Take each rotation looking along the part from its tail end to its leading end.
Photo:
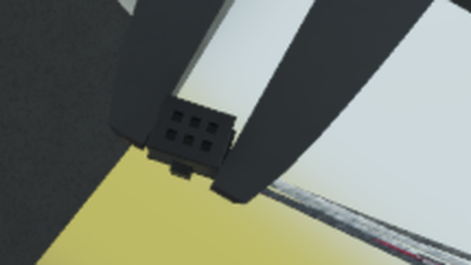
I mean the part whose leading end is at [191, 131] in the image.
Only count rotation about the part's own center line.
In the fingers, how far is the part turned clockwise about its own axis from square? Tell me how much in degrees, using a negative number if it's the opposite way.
+11
